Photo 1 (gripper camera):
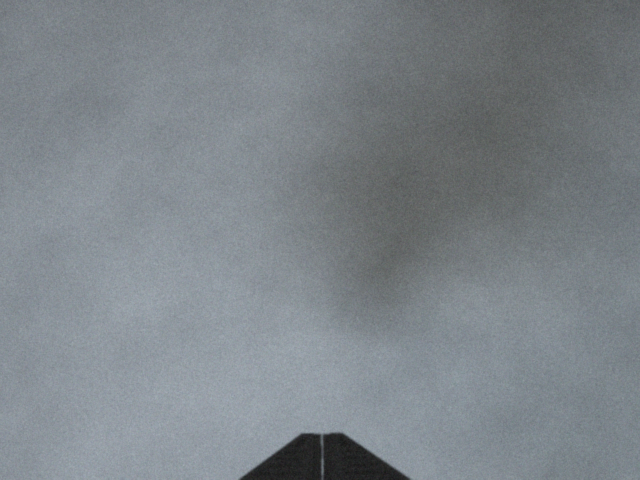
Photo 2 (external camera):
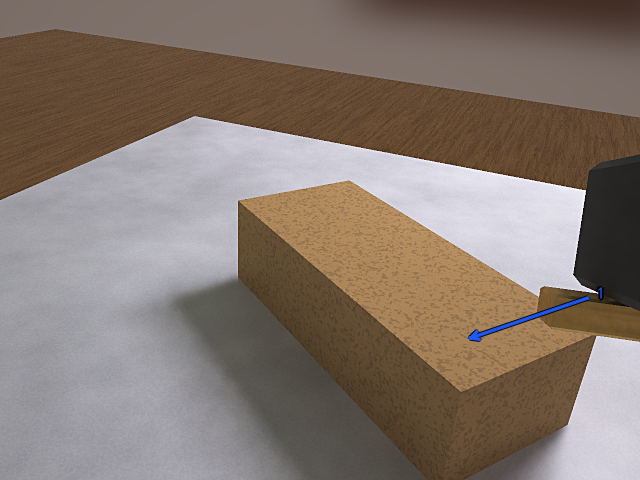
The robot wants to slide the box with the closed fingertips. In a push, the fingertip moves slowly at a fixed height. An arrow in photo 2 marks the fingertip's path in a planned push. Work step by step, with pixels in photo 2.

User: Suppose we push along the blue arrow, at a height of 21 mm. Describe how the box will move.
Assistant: Center of mass: (383, 299)
Path: (587, 298) to (470, 338)
Looking along the push, its line passes 35 mm left of the center of mass.
Pushing on the left turns it clockwise.
Answer: It slides, and turns clockwise by about 20° (seen from above).
